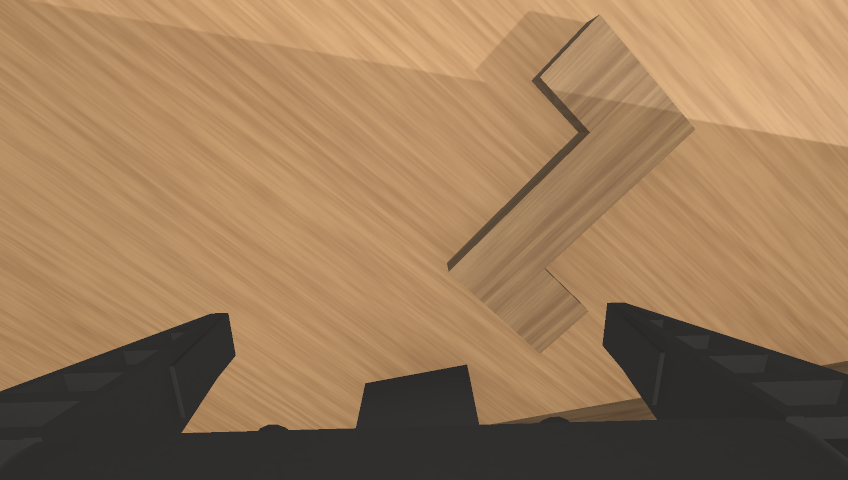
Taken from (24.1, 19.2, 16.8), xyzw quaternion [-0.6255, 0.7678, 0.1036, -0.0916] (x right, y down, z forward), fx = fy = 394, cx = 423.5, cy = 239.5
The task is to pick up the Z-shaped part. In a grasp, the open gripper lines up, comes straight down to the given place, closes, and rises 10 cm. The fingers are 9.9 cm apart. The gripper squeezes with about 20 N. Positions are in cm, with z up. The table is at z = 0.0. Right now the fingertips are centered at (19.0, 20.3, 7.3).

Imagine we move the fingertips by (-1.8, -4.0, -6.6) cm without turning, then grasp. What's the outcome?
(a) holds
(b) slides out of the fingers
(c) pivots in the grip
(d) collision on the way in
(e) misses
a

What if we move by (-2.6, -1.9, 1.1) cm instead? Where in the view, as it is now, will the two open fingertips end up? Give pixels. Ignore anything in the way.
(317, 433) and (706, 422)

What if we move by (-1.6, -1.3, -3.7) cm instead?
(325, 314) and (596, 307)

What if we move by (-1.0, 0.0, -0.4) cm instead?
(250, 356) and (600, 347)

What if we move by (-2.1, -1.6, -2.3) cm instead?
(329, 344) and (624, 336)

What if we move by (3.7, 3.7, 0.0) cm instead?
(37, 230) and (441, 220)
